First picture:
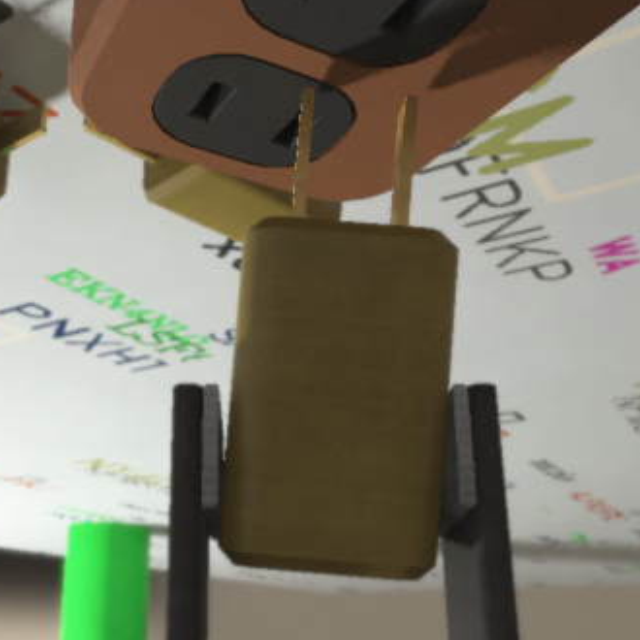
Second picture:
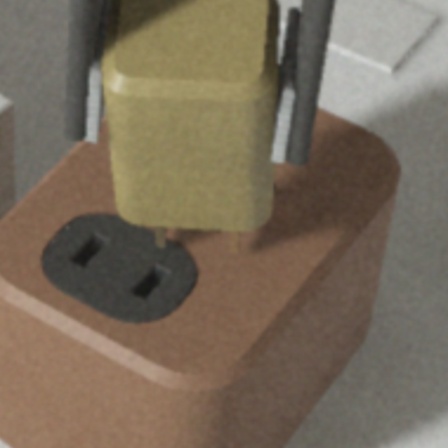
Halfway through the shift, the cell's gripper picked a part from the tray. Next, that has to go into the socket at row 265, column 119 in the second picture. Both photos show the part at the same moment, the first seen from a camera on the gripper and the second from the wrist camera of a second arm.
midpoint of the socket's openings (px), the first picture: (254, 116)
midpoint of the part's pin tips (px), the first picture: (357, 100)
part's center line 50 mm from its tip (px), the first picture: (326, 496)
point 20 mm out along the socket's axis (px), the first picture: (252, 252)
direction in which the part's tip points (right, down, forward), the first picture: [0.08, -1.00, 0.05]
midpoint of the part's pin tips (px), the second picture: (198, 235)
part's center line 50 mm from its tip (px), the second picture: (192, 65)
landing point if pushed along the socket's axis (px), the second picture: (198, 243)
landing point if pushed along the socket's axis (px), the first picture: (357, 85)
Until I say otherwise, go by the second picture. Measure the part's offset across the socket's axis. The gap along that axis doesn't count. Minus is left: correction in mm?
-13.3 mm
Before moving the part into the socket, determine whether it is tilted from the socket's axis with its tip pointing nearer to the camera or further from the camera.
further
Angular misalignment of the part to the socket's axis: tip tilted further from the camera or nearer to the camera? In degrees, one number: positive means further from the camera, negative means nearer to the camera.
12
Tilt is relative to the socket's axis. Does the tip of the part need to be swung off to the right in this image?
No.
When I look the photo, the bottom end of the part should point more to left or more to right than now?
left
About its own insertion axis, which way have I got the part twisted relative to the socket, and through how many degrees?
Counterclockwise, through 28 degrees.
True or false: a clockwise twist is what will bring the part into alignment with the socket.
True
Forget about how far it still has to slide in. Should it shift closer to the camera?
Yes
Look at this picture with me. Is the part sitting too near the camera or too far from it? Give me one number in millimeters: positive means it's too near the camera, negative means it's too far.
-6.5 mm
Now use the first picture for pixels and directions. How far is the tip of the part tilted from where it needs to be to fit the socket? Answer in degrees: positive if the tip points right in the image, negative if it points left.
+4°
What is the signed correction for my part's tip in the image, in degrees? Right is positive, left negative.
-4°
